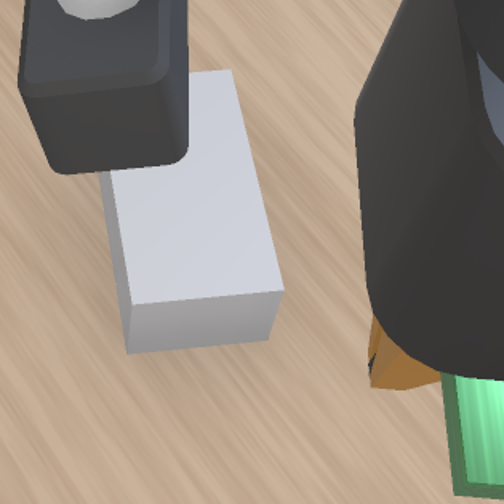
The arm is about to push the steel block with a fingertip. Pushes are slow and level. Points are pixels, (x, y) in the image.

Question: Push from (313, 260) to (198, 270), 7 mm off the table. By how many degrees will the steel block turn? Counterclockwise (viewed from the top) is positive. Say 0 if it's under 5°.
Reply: -25
